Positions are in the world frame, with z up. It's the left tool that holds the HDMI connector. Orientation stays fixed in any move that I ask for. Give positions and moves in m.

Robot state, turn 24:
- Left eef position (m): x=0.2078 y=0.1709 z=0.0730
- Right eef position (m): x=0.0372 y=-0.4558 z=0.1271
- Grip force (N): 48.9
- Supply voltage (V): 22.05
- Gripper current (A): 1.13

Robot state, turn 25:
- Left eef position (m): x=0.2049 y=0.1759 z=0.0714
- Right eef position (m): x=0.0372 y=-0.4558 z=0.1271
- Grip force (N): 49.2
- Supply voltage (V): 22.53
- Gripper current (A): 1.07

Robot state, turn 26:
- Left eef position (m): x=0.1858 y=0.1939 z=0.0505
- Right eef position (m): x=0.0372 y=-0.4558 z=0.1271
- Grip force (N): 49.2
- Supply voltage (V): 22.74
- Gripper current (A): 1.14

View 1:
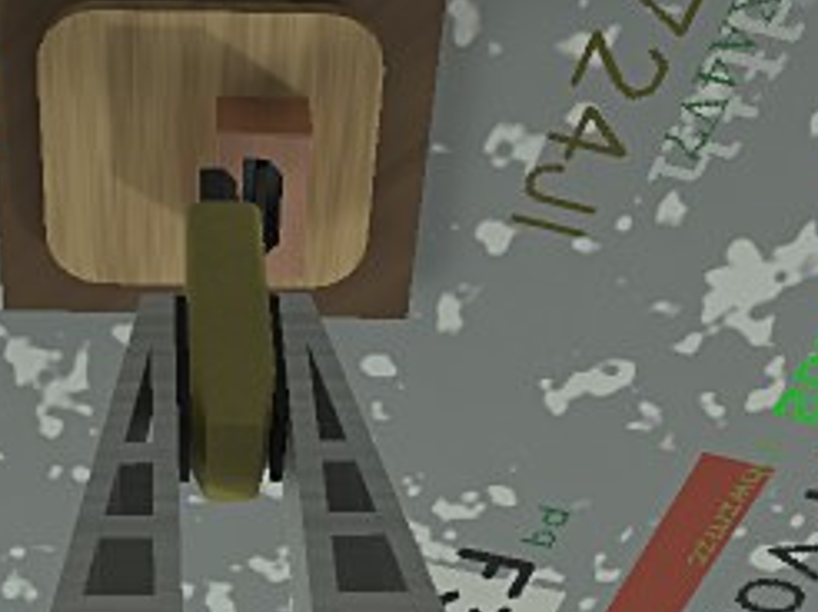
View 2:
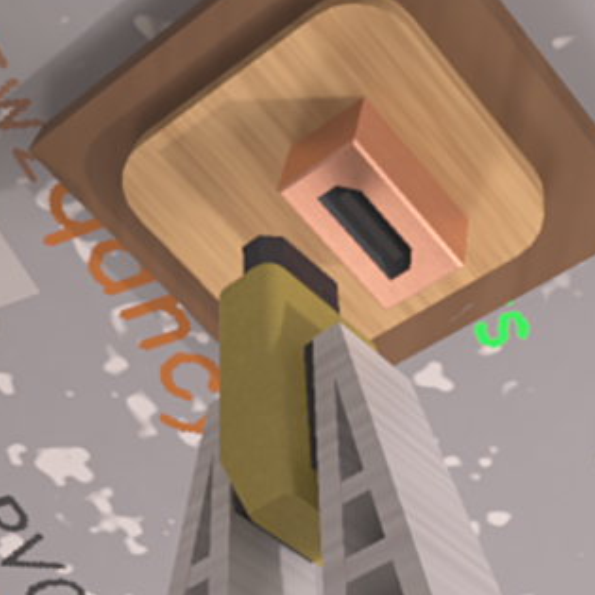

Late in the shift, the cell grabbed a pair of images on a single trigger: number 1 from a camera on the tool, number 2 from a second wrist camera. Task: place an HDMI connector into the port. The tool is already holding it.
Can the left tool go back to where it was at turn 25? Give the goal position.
x=0.2049 y=0.1759 z=0.0714
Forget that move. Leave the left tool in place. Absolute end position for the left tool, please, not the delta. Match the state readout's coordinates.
x=0.1858 y=0.1939 z=0.0505
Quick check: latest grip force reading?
49.2 N
